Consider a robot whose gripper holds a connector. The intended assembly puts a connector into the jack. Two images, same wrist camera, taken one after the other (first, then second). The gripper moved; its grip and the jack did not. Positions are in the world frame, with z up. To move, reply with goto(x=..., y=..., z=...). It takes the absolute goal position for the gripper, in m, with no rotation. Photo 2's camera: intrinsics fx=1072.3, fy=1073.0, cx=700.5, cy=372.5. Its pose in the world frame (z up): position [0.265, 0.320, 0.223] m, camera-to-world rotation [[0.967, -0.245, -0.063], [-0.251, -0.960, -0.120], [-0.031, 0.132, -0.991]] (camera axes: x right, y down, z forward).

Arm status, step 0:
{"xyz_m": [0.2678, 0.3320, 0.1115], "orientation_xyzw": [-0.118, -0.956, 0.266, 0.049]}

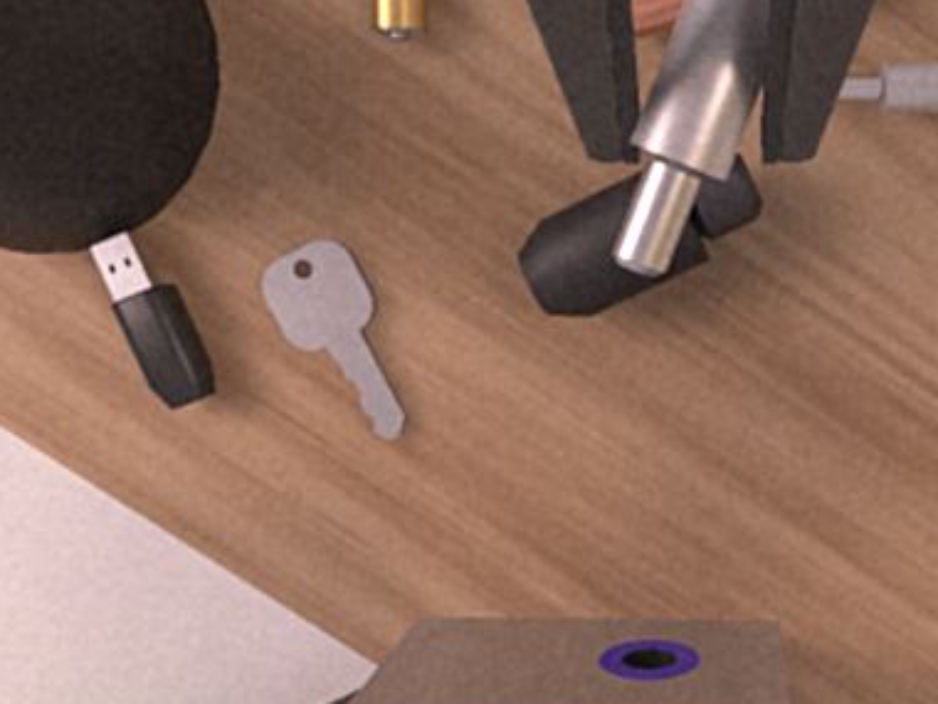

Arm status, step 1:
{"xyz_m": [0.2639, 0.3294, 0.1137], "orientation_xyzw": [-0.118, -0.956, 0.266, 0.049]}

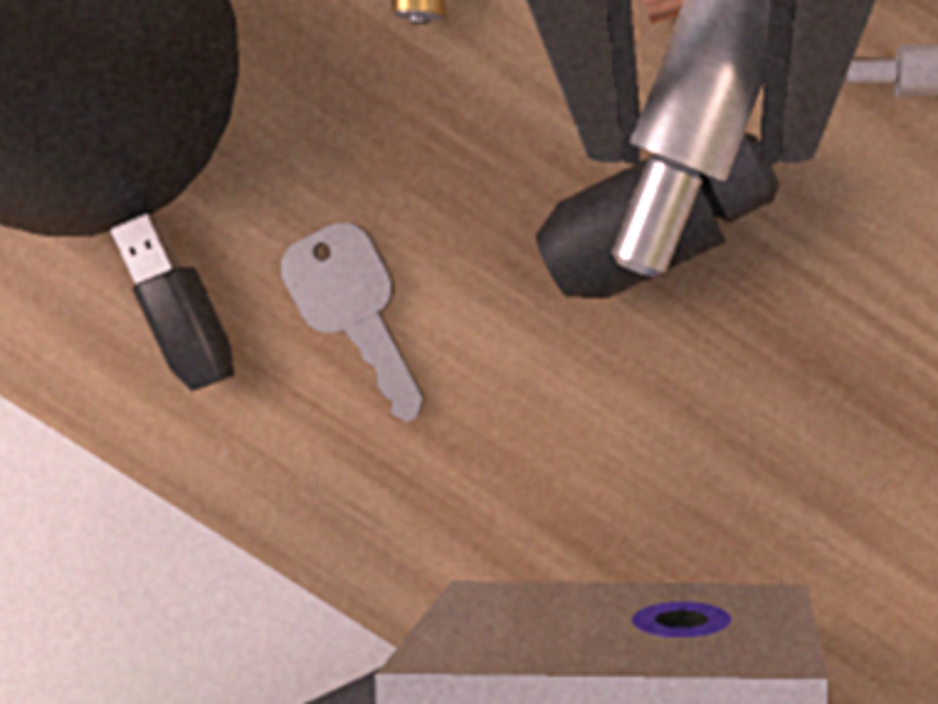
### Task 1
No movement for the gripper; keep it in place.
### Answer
goto(x=0.2639, y=0.3294, z=0.1137)

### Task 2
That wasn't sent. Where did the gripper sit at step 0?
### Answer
[0.2678, 0.3320, 0.1115]
